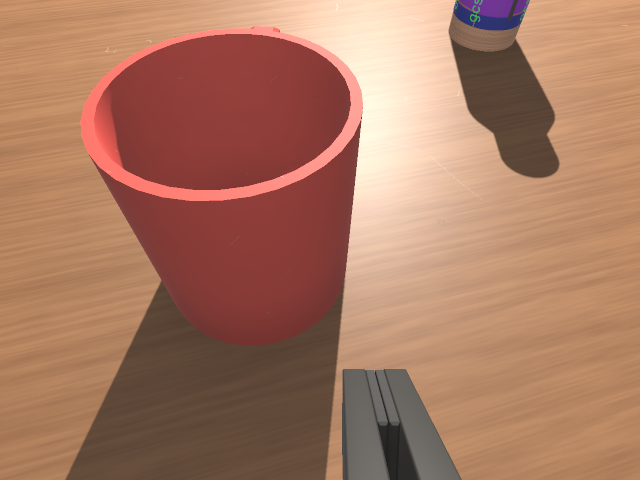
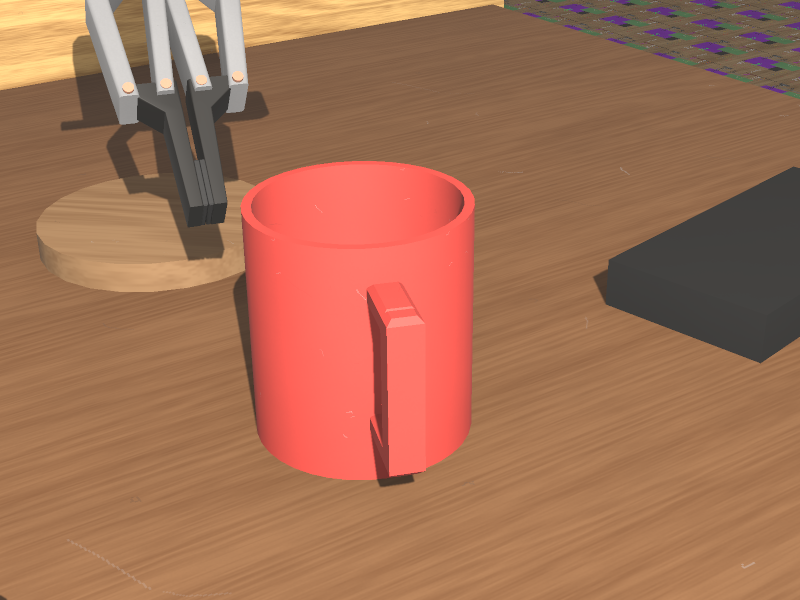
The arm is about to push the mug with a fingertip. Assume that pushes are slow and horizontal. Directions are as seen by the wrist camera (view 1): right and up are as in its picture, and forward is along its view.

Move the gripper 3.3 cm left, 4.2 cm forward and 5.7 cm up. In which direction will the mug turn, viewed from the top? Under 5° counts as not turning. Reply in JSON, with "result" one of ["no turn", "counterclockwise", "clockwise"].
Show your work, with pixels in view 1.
The push goes from (373, 403) to (260, 187).
In view 1, it goes mostly up.
The center of mass is at (250, 198). Projected to the push's height, it's at (243, 160).
The push's line passes through the center of mass.
Pushing up, through the center of mass, slides it with almost no turn.
Answer: {"result": "no turn"}

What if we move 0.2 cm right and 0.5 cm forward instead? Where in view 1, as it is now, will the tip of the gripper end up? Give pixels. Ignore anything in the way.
(377, 395)
